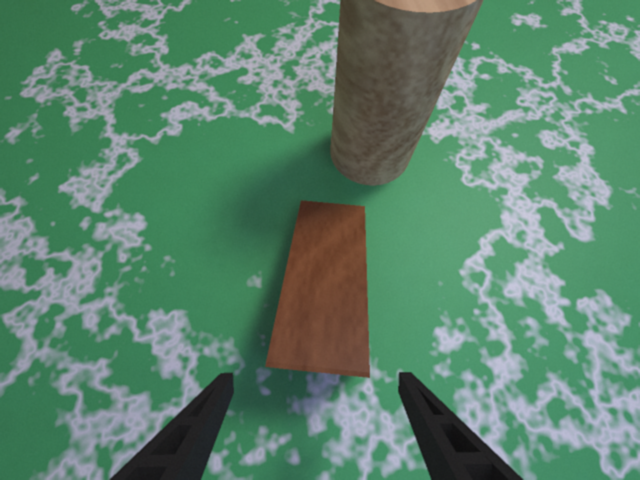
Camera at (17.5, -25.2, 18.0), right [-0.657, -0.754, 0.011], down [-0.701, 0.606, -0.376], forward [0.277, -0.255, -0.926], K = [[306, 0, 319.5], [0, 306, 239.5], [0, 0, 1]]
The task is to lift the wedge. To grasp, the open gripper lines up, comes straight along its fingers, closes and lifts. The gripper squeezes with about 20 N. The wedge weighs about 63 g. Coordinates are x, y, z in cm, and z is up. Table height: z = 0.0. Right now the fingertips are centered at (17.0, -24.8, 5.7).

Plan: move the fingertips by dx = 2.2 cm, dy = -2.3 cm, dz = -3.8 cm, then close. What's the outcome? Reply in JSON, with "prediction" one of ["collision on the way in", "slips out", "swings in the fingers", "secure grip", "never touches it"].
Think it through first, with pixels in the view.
Open fingertips: (263, 311) and (379, 311)
Their height above the table: 1.9 cm
Way in: clear.
The fingers overlap it by 3.0 cm from their tips.
Width at the pads: 4.4 cm
Once gripped, the pads press on it head-on.
Weight: about 63 g
Center of mass: (323, 298)
The pads can hold that.
Answer: {"prediction": "secure grip"}
